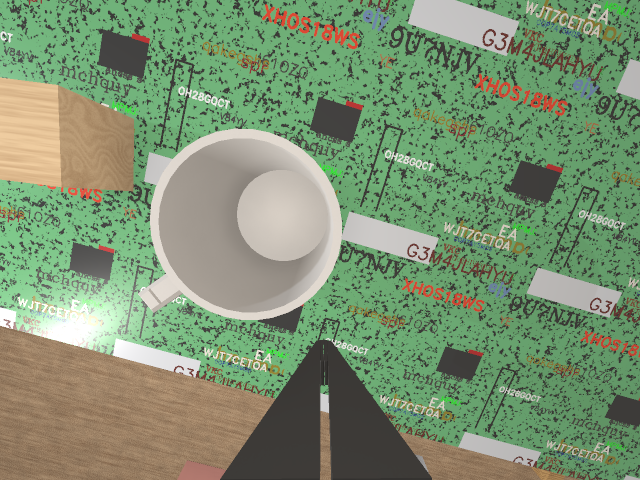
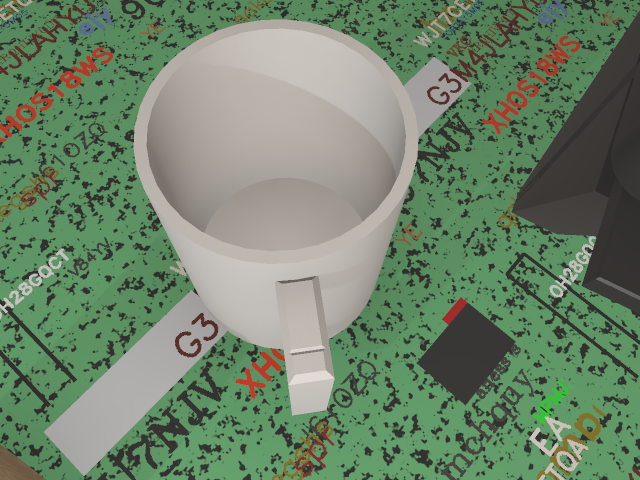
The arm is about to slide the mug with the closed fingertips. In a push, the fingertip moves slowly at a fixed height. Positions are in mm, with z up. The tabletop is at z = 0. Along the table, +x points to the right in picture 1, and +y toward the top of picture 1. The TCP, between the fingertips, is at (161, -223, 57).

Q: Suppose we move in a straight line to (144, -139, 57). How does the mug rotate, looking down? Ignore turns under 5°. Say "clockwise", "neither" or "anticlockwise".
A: anticlockwise

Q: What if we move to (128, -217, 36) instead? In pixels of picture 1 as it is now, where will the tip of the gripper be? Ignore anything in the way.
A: (275, 325)

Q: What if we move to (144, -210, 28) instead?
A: (299, 311)

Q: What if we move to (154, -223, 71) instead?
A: (310, 366)

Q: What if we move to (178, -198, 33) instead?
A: (348, 297)

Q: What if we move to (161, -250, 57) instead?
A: (323, 391)

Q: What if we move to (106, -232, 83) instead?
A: (217, 397)
